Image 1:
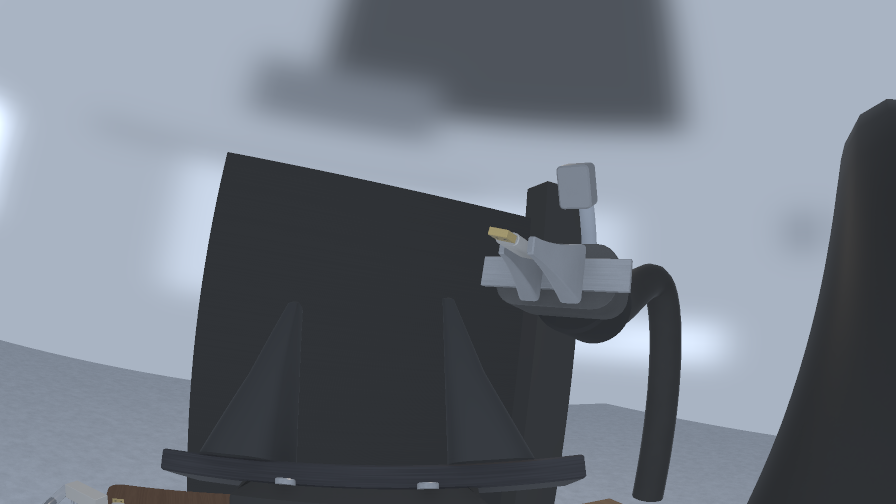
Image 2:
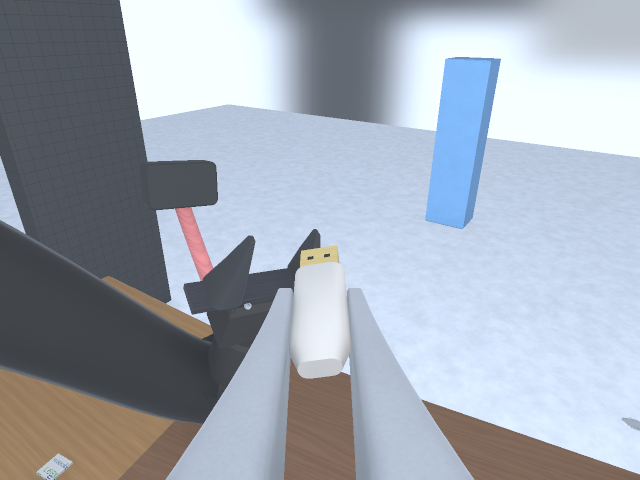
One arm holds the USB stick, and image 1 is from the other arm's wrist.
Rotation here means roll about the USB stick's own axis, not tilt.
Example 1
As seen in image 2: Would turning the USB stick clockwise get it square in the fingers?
Yes

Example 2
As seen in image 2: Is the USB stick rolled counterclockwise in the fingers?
Yes

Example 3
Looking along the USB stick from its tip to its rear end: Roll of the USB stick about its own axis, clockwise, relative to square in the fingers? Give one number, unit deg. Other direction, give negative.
+10

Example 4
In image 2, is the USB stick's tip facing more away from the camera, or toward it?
Away
